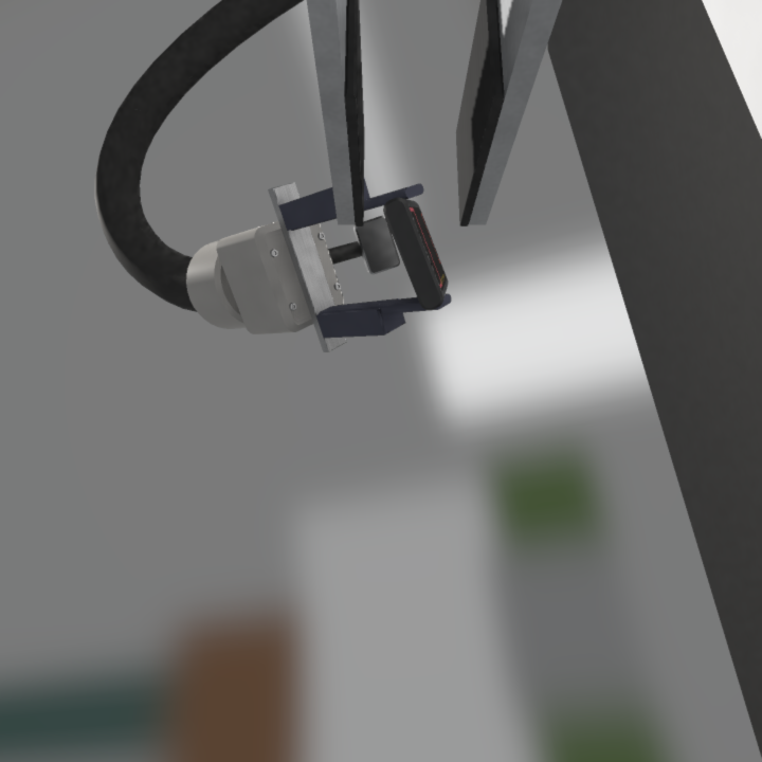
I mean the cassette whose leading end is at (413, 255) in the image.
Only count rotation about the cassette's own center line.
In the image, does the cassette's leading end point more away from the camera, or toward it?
toward
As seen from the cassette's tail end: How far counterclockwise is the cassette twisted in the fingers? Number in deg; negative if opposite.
-7
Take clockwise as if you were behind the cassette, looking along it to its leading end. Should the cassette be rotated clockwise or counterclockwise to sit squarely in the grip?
counterclockwise
